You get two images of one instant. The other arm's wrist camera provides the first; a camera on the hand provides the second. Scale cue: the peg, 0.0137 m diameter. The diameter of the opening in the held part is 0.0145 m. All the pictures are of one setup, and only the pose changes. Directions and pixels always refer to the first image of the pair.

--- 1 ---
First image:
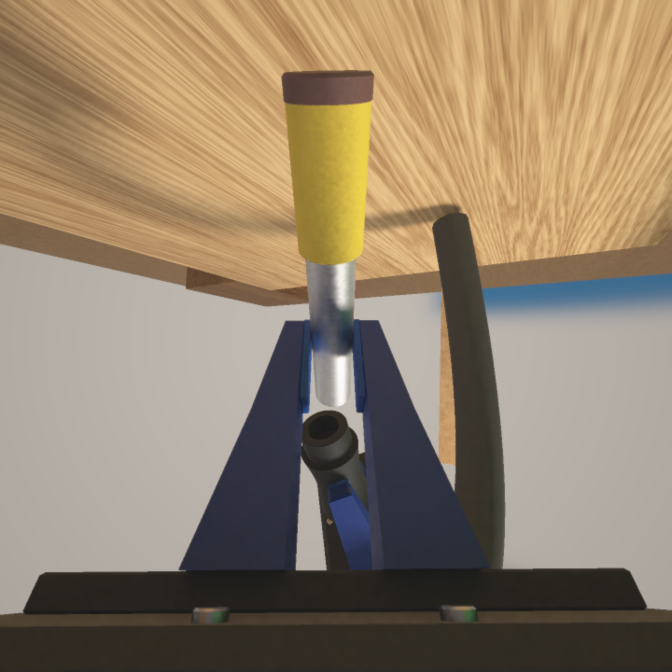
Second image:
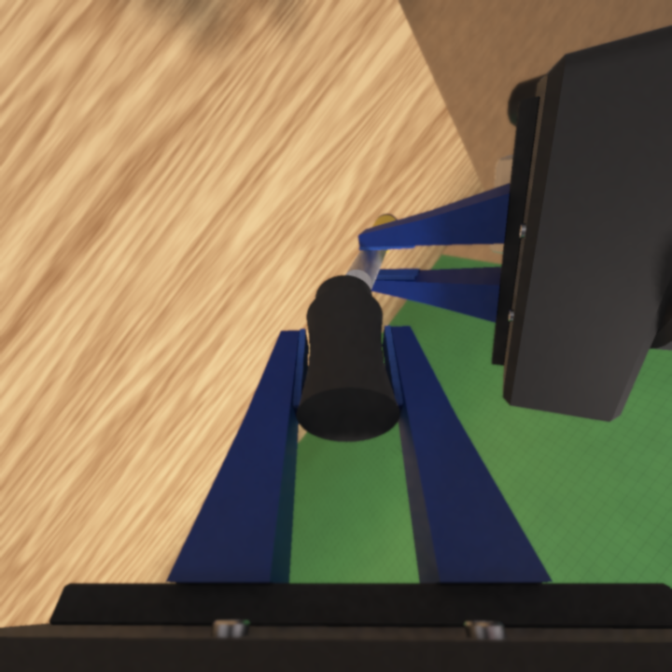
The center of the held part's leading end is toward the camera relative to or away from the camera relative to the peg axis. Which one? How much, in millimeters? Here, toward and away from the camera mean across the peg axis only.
0 mm
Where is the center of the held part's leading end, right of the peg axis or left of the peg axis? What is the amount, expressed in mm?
Left, 5 mm
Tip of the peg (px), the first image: [333, 392]

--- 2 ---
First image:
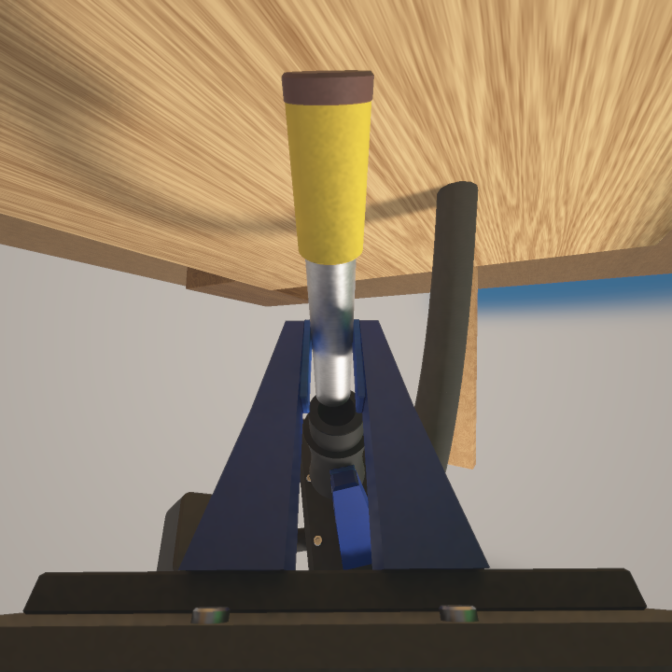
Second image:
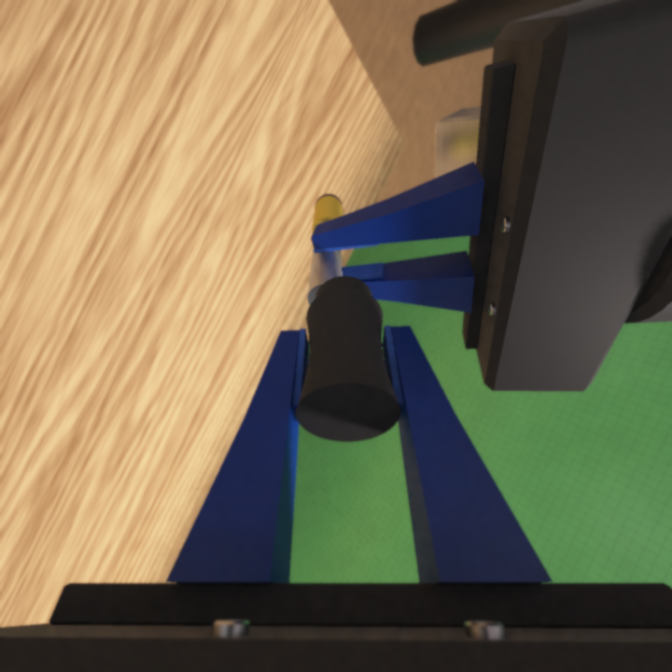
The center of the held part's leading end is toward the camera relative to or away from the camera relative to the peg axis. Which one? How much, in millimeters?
Toward, 7 mm
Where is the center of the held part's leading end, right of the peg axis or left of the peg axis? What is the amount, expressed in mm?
Right, 1 mm
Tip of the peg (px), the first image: [333, 392]
